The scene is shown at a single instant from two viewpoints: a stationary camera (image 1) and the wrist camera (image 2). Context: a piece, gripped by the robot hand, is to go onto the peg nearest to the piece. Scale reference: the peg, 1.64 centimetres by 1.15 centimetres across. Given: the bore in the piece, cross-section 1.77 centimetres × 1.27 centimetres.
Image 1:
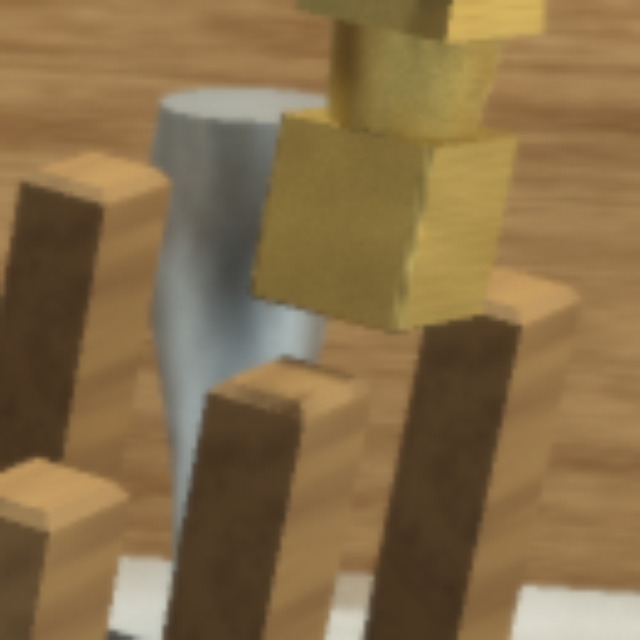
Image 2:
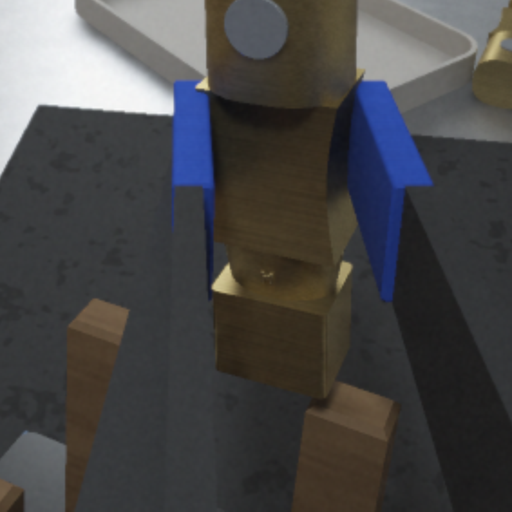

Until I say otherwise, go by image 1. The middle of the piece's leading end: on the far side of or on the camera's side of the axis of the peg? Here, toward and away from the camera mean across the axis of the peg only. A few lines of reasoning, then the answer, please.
Image 1: leading end at [365, 306], peg at [292, 378]
Image 2: leading end at [283, 357], peg at [354, 402]
Let g be the gap along the axis, d the offset away from image 1's camera, and s the offset to the right in image 1
s ≈ 6.1 mm
In image 1 it looks 8.7 mm out along the axis: 0.96 g + 0.28 d = 8.7
In image 2 it looks -15.2 mm across the axis (right is positive): -0.97 d - 0.25 s = -15.2
Solving: g = 5.0 mm, d = 14.1 mm
Final answer: Far side
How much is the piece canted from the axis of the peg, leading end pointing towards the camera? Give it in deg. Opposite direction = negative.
6
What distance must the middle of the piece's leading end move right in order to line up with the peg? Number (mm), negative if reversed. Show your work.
Leading end at [365, 306], peg at [292, 378]
Gap along the axis ≈ 4.9 mm
Pushed straight on, it lands at [357, 350]
Its miss has a component of 58.2 px right
Scale that way ≈ 9.54 px/mm
Offset = 58.2 / 9.54 = 6.1 mm
Final answer: -6.1
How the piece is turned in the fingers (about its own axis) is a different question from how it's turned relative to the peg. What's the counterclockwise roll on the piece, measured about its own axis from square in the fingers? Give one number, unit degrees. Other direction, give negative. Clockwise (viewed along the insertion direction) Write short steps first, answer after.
Across its leading end, its midline runs from [290, 287] to [442, 325]
Square in the fingers, that would run from [282, 292] to [450, 320]
So it's rolled about 25° clockwise
Final answer: -25
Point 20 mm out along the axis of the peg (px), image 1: [327, 192]
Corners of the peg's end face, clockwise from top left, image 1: [226, 379], [285, 355], [358, 376], [300, 401]
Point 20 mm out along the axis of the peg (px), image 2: [368, 319]
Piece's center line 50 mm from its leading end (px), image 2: [281, 135]
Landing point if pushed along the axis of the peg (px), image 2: [281, 376]
